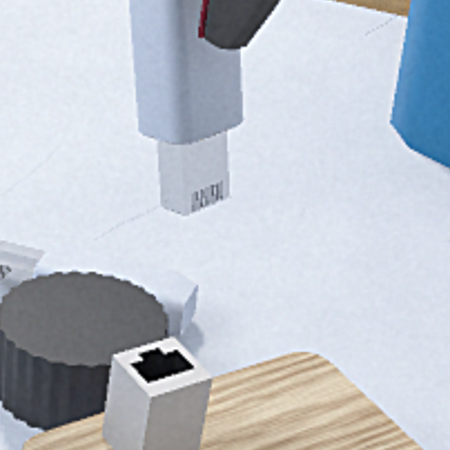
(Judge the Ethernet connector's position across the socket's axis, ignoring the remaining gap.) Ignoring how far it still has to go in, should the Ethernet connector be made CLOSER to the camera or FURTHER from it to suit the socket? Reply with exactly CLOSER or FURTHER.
FURTHER

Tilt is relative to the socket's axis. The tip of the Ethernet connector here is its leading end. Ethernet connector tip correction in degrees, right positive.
-12

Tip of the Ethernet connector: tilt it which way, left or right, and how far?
12° to the left

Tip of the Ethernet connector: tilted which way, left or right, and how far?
12° to the right

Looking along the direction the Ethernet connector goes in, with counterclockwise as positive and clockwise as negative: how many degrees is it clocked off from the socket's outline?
9°

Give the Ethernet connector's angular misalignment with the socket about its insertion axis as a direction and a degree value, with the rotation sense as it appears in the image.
anticlockwise 9 deg

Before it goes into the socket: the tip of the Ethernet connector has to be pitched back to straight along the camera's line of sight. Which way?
Away from the lens

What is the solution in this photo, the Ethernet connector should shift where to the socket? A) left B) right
A

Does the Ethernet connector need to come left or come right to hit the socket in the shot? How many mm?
Left, 1.2 mm
